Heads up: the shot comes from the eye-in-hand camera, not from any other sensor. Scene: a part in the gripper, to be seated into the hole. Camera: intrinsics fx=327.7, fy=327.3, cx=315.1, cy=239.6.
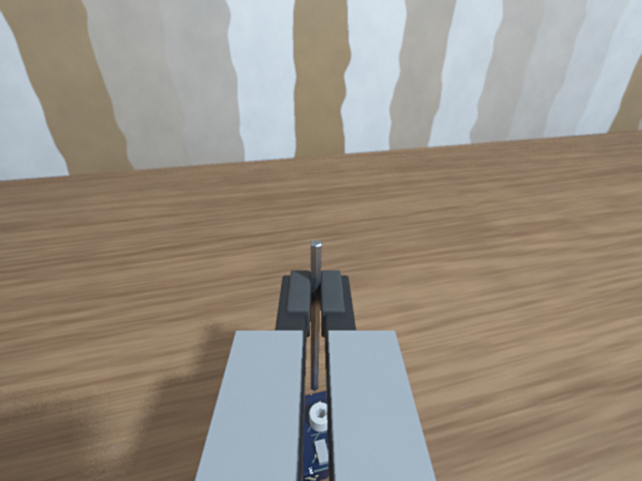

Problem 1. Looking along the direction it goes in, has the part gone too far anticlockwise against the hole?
No

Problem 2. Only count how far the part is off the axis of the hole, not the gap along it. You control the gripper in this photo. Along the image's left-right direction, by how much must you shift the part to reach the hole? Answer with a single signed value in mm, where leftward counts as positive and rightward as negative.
-3.0 mm

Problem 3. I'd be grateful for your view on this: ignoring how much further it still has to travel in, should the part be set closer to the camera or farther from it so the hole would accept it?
closer
